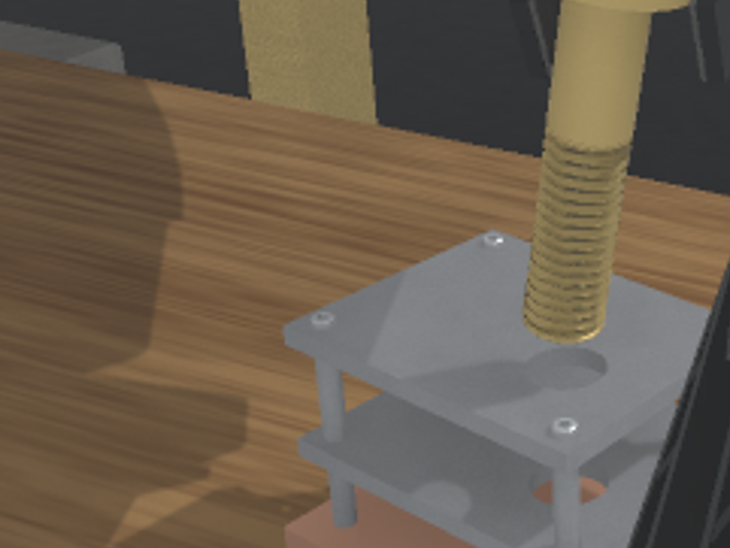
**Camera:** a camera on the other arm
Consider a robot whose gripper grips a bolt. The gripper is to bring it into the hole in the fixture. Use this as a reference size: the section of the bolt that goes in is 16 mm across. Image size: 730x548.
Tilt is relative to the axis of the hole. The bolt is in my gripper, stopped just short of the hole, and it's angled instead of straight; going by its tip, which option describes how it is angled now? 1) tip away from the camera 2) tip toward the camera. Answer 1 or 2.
1
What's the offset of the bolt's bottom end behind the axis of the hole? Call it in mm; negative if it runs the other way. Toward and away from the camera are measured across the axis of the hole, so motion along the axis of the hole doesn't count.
-1.5
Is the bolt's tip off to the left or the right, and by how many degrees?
The left, 8.0°
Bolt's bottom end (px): [562, 322]
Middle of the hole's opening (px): [565, 367]
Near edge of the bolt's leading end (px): [562, 343]
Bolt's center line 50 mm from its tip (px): [595, 90]
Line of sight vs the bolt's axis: 56.2 degrees
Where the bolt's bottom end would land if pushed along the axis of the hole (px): [564, 371]
